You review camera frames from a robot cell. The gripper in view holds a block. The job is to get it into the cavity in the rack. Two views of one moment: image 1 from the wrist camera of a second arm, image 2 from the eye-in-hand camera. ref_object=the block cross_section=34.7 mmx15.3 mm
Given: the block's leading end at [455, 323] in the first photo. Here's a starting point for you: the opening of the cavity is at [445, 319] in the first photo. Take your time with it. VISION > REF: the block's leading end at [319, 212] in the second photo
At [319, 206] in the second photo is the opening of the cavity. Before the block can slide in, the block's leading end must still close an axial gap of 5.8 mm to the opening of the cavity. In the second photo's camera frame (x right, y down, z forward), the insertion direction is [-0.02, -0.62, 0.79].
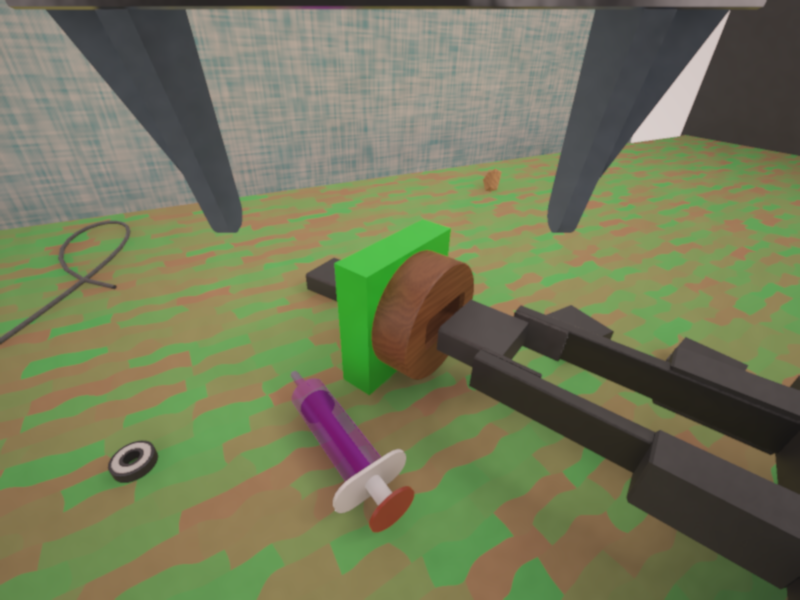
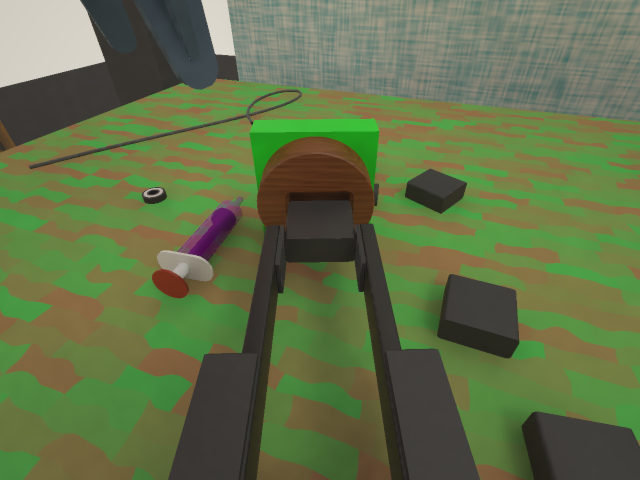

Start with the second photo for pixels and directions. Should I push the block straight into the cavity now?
Yes. It's lined up and straight, so push it straight in.

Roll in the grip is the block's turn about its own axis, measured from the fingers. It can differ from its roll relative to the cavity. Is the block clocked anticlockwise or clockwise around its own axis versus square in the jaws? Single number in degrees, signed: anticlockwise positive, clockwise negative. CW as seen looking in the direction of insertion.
0

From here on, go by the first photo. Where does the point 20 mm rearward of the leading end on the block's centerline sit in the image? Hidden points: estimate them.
[488, 339]

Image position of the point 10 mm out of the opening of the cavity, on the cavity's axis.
[461, 326]

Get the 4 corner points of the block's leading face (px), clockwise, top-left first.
[438, 328], [472, 298], [469, 320], [436, 351]

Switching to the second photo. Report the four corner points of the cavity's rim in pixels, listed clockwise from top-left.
[288, 195], [350, 194], [349, 217], [290, 218]

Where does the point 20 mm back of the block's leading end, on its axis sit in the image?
[320, 233]

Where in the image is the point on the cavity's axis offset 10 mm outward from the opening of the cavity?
[319, 216]

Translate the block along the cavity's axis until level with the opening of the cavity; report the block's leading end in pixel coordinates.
[319, 206]

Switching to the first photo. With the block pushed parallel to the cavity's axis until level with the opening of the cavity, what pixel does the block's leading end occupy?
[445, 319]
